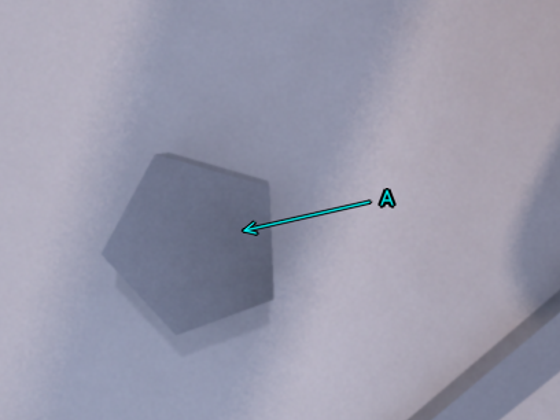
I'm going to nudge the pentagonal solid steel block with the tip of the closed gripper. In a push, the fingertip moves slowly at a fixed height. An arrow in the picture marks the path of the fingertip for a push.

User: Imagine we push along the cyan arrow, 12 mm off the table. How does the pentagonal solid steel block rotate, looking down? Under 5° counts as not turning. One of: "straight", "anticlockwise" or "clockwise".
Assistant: straight
